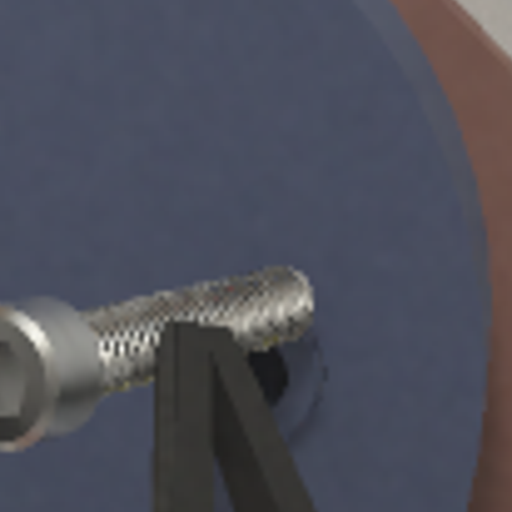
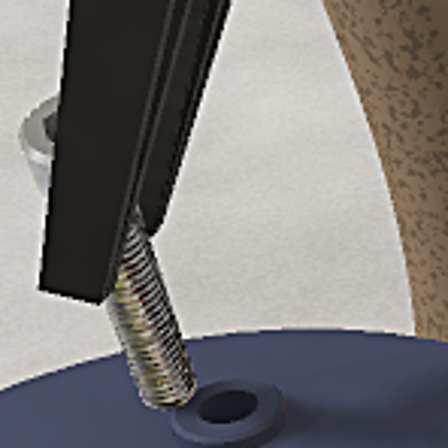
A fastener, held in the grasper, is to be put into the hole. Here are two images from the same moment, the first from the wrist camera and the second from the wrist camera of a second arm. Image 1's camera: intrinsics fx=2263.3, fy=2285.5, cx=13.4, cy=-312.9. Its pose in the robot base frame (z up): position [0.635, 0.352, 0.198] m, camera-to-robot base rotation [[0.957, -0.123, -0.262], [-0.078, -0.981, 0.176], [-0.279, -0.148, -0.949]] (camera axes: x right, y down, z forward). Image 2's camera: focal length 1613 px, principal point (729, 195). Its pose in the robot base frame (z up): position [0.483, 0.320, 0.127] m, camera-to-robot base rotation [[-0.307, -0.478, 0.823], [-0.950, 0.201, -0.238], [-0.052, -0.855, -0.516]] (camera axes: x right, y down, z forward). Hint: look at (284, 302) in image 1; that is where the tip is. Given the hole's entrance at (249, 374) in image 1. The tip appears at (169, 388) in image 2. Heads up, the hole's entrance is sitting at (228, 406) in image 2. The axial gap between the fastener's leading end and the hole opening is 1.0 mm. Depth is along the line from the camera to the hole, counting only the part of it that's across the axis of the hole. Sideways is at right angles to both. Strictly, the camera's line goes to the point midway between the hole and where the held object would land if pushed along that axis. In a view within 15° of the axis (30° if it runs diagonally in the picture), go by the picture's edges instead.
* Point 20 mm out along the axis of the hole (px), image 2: (192, 205)
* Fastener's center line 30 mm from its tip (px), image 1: (35, 368)
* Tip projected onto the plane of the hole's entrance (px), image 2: (171, 398)
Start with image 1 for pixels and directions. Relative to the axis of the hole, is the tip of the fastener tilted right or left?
Right
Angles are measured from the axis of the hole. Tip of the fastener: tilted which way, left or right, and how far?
22° to the right
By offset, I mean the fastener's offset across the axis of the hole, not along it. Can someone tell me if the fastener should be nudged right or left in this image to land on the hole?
It should be nudged left.
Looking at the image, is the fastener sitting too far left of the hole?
No
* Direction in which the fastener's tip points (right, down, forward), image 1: [0.57, 0.10, 0.82]
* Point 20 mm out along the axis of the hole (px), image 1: (208, 443)
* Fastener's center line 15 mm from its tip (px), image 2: (131, 284)
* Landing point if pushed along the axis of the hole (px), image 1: (286, 300)
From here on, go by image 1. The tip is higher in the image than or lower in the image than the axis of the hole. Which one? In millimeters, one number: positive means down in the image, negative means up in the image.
-5.0
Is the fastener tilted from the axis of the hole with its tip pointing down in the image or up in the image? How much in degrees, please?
Down, 1°
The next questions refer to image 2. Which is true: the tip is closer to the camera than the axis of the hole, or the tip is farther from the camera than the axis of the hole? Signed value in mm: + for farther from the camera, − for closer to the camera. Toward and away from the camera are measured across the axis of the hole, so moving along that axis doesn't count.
3.3
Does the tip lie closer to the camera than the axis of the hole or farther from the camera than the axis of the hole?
Farther
